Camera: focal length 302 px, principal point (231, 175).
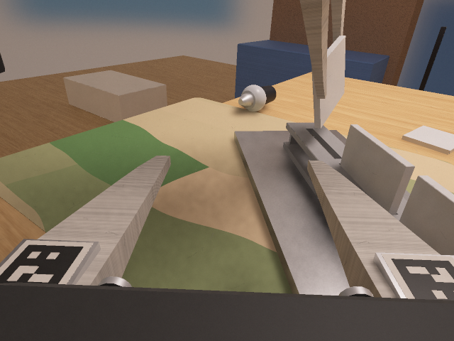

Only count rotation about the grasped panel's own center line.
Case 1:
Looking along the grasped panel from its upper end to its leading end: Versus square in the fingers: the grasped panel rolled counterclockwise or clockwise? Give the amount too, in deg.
9° clockwise

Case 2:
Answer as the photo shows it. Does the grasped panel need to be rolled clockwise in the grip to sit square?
No

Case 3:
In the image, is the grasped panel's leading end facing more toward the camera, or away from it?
Away

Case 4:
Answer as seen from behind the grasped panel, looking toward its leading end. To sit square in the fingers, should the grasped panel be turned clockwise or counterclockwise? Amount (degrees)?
9° counterclockwise
